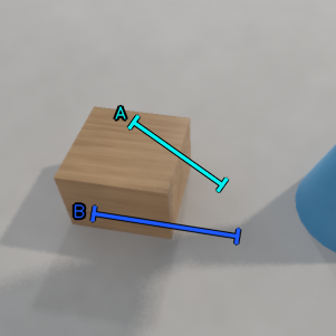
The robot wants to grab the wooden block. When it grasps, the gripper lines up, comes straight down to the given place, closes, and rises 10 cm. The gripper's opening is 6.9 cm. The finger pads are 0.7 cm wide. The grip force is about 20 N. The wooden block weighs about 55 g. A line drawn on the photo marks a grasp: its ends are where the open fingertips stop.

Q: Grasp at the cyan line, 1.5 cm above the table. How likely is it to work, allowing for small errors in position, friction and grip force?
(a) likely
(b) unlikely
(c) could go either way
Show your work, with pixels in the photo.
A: Open fingertips: (133, 122) and (222, 185)
Way in: clear.
The fingers overlap it by 2.1 cm from their tips.
They meet a corner or a slope.
That's too steep for friction to hold.
Answer: b
